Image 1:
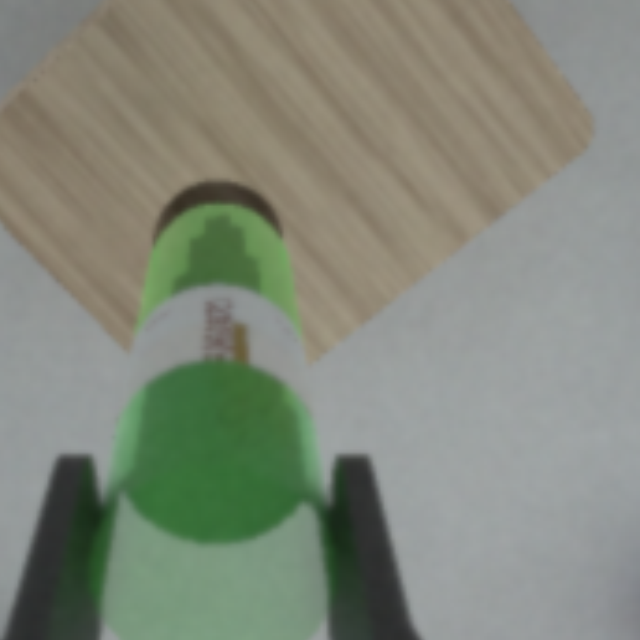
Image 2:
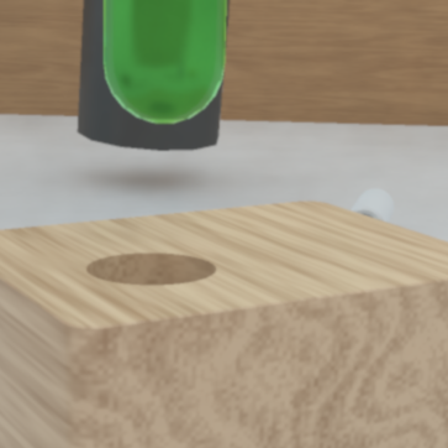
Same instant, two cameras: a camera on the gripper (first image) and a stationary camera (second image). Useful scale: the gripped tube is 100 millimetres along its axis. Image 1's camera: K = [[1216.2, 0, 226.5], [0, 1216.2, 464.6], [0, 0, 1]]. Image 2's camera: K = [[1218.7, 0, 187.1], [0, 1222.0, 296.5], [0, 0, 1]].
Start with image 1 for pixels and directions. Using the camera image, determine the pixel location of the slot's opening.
[218, 245]
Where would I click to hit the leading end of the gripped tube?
[220, 256]
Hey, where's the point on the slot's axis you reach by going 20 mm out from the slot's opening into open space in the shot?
[217, 281]
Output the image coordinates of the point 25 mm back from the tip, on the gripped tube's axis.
[219, 305]
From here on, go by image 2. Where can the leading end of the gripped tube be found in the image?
[163, 122]
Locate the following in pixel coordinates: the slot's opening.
[151, 268]
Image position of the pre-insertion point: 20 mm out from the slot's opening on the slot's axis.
[151, 161]
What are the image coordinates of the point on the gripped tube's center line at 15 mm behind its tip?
[164, 39]
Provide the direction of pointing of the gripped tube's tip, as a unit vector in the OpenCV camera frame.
[-0.02, 0.97, 0.24]
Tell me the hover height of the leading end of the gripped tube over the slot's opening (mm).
26.4
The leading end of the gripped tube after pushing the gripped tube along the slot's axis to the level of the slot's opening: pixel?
[162, 260]
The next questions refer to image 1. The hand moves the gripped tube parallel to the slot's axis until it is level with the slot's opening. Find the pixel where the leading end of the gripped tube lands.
[220, 210]
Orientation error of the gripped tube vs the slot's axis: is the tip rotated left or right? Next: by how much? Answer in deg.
0.1° right
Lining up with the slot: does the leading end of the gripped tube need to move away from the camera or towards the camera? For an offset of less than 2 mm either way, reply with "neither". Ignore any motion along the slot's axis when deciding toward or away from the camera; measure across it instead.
Away
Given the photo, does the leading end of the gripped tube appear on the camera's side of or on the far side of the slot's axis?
Camera's side
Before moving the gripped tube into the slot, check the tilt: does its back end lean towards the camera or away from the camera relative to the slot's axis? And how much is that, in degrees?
1.9° towards
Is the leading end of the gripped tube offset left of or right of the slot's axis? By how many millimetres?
0.3 mm right
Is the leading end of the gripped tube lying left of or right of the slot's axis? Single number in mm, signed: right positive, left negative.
+0.3
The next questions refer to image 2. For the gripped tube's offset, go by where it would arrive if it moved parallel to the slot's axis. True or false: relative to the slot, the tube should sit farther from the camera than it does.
False
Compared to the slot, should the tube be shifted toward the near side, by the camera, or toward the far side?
Toward the near side, 6.2 mm.
